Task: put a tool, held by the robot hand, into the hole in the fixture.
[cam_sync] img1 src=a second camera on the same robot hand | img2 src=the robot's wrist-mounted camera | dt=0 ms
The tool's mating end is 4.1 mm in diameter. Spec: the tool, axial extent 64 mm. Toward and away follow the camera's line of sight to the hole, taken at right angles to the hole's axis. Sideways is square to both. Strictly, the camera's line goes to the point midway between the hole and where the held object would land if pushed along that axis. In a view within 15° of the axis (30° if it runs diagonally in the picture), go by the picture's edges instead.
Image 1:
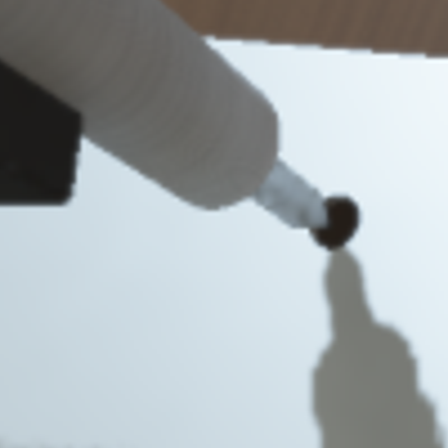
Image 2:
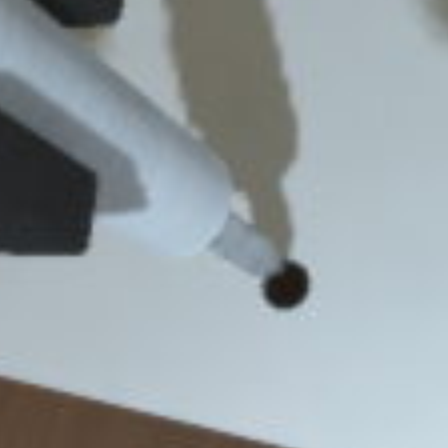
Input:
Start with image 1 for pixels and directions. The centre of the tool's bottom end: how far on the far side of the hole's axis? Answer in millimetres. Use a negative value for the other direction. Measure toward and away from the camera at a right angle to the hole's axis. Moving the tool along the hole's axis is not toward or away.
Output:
-1
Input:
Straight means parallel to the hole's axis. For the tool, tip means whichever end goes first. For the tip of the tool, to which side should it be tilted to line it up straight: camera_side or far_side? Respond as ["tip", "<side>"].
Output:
["tip", "camera_side"]
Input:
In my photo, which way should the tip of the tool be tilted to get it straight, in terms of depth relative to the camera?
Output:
Toward the camera
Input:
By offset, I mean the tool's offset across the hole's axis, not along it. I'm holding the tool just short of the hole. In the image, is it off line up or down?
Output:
down
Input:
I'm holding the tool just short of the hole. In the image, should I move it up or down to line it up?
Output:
up
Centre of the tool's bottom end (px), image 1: [327, 226]
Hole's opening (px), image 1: [334, 221]
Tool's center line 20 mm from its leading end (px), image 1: [229, 152]
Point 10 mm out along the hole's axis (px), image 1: [280, 181]
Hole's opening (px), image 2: [285, 284]
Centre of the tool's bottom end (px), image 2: [281, 273]
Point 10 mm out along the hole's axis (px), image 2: [253, 261]
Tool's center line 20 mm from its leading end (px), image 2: [188, 207]
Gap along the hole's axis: 1 mm
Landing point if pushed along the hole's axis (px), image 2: [285, 276]
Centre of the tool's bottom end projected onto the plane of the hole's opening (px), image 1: [334, 231]
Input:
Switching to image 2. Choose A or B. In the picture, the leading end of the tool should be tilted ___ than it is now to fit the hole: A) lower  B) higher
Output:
B
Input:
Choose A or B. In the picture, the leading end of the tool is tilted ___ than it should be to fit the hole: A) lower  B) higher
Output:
A
